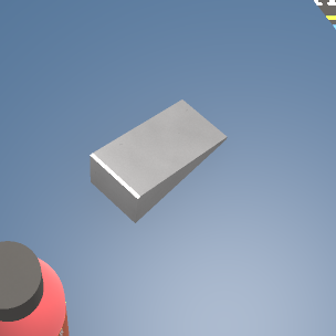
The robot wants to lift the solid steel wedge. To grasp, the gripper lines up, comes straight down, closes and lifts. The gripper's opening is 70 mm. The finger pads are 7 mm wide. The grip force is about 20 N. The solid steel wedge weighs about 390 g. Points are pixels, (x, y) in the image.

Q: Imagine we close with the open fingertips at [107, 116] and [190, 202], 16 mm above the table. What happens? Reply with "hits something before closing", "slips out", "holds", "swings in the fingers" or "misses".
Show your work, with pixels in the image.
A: Way in: clear.
The fingers overlap it by 8 mm from their tips.
Width at the pads: 35 mm
Once gripped, the pads press on it about 5° from head-on.
Weight: about 390 g
Center of mass: [147, 162], 1 mm horizontally from the middle of where it's gripped
The pads can hold that.
Answer: holds
